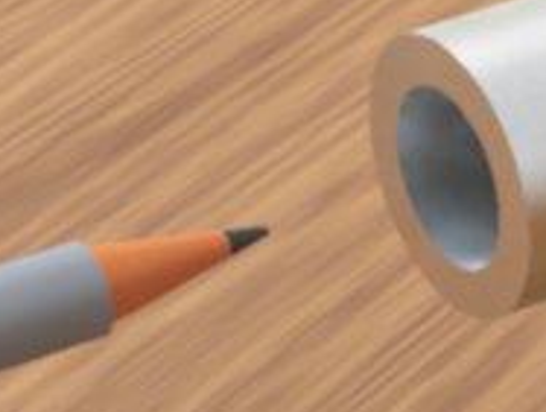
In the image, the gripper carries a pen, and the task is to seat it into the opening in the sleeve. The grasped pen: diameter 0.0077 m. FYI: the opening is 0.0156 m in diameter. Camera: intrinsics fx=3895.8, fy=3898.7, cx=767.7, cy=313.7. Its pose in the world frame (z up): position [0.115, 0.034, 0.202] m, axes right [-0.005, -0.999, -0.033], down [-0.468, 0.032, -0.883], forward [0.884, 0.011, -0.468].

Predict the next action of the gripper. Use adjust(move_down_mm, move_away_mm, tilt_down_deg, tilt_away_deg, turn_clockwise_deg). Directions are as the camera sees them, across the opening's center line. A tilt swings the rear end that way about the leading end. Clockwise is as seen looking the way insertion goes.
adjust(0.6, -1.7, 0, 0, 0)

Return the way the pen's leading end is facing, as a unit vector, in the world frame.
[0.59, -0.81, 0.00]

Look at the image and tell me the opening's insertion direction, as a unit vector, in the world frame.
[0.59, -0.81, 0.00]

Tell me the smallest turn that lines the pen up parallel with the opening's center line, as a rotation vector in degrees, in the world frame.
[0, 0, 0]
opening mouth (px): (447, 177)
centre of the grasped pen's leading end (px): (266, 230)
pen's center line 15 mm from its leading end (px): (98, 286)
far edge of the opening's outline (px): (406, 191)
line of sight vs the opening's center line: 63 degrees
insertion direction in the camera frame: [0.80, -0.30, 0.51]
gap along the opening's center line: 16 mm
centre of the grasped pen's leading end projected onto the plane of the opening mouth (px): (435, 174)
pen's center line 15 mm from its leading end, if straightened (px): (98, 286)
